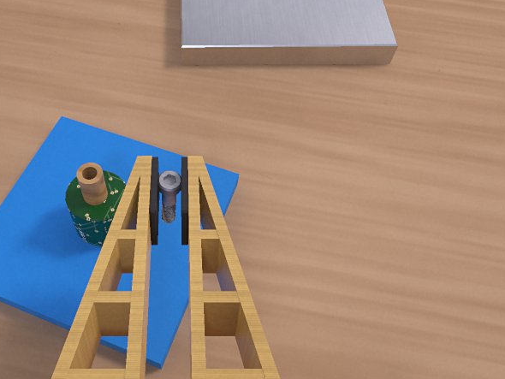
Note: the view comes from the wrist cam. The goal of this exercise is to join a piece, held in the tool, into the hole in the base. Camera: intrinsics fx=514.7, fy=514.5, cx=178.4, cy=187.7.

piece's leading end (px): [168, 217]
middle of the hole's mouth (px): [89, 173]
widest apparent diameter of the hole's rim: 16 px
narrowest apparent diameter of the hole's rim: 13 px
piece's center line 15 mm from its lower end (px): [169, 190]
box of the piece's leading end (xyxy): [161, 211, 175, 223]
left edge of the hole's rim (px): [81, 174]
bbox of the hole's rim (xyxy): [81, 166, 97, 179]
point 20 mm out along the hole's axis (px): [78, 134]
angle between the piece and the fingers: 77°
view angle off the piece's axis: 28°
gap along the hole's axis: 6.6 mm
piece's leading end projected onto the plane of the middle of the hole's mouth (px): [168, 228]
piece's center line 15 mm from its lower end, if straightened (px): [167, 189]
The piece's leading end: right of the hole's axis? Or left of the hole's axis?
right
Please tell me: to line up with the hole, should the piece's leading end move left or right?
left
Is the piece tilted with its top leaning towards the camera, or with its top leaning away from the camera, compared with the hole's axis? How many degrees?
1° towards
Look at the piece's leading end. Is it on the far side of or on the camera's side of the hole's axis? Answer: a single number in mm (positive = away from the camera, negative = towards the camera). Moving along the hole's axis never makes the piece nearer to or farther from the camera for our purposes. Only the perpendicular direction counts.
-24.4
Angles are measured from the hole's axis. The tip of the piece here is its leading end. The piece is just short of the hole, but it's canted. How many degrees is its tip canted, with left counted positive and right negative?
+2°
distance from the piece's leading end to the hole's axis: 32.2 mm
